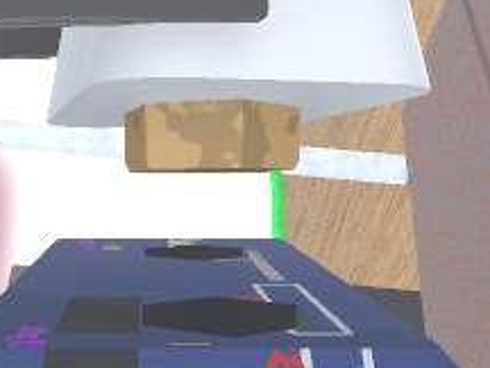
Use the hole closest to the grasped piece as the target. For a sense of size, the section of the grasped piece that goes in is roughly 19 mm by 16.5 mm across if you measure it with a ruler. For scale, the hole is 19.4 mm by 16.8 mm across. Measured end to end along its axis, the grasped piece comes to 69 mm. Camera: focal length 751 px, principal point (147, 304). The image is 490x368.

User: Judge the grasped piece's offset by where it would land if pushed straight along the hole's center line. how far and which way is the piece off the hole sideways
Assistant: 1.9 mm left
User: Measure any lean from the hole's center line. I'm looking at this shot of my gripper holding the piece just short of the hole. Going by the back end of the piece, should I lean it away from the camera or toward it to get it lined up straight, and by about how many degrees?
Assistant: Toward the camera, 4°
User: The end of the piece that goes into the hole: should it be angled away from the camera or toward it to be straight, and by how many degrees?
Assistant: Away from the camera, 4°
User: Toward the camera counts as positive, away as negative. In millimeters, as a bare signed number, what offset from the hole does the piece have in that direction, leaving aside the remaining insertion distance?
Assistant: -6.4
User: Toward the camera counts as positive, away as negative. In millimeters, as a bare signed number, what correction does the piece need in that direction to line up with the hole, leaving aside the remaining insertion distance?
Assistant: 6.4
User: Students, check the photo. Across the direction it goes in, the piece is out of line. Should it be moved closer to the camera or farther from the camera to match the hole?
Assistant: Closer
